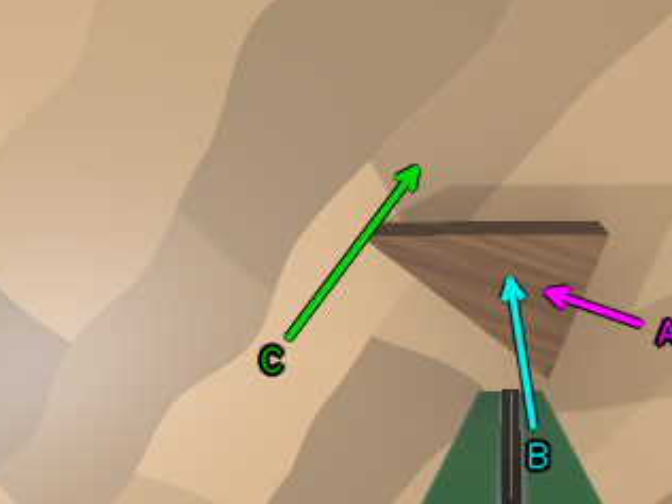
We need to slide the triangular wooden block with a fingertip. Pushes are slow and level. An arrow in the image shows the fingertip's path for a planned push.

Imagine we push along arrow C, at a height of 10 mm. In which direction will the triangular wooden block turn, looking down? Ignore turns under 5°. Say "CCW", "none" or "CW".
CW
